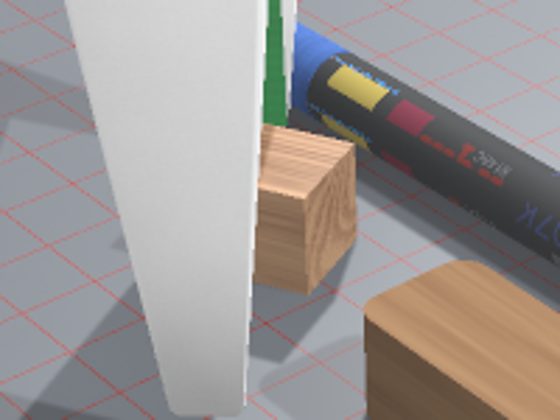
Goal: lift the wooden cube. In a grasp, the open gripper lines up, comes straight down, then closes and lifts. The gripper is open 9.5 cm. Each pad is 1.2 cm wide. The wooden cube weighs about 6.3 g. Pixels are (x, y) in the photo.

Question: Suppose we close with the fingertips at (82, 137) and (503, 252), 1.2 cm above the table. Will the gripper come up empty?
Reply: No.
